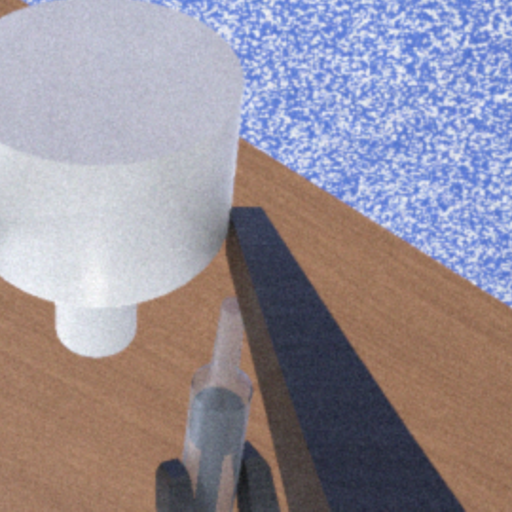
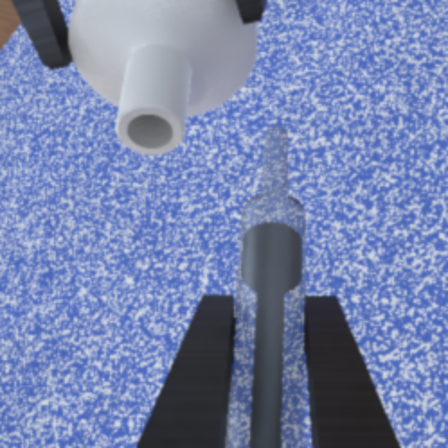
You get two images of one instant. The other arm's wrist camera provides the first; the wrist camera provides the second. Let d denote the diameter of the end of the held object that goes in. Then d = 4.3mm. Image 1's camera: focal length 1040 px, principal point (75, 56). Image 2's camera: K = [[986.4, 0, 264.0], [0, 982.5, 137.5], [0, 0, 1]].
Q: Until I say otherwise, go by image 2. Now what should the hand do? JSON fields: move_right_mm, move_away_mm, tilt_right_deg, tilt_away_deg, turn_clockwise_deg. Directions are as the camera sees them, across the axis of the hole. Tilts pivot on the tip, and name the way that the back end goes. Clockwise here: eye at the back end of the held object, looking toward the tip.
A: {"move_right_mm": -19.9, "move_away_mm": 2.6, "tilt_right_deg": 1, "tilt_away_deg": 0, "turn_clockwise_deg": 0}
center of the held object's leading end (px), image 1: (233, 305)
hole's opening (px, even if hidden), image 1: (96, 327)
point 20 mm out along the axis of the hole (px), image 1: (95, 418)
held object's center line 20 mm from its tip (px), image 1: (220, 396)
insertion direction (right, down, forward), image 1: [-0.01, -0.83, -0.56]
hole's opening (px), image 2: (150, 131)
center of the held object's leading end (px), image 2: (276, 133)
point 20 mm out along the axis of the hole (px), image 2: (136, 224)
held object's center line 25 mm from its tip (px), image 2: (272, 253)
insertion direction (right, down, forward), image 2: [0.01, -0.67, 0.74]
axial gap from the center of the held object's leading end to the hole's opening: 1 mm
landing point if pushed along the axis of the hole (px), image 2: (276, 129)
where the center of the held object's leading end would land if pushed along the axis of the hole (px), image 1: (234, 301)
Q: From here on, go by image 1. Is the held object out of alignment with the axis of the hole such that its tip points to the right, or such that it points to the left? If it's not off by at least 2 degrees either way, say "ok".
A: ok
